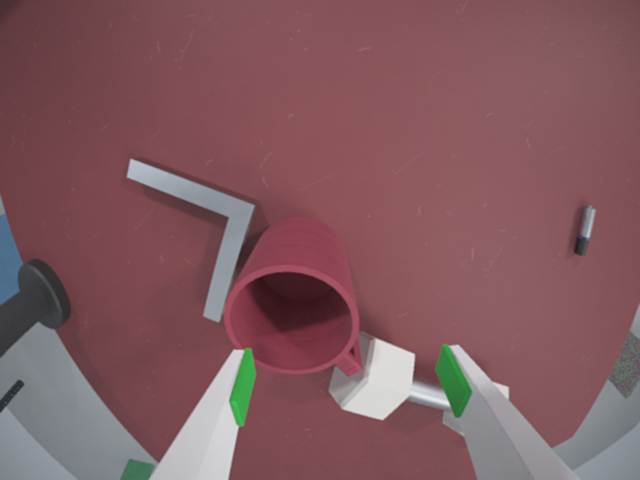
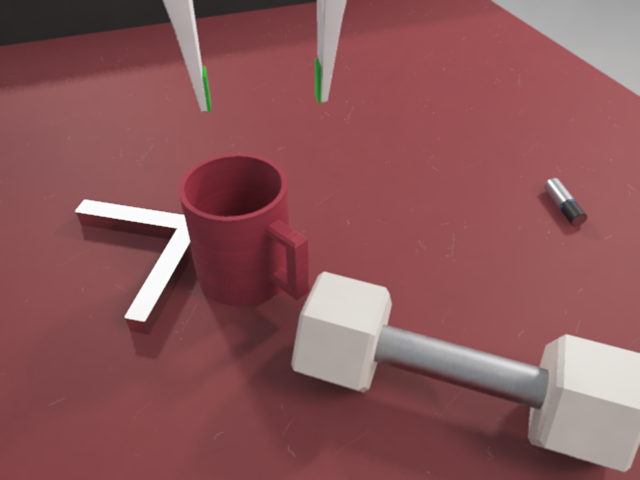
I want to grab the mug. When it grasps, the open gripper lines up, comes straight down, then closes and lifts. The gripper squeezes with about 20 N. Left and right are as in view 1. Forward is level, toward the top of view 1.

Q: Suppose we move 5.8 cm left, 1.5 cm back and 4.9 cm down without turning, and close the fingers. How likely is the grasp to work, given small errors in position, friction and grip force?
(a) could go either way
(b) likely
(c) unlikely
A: a
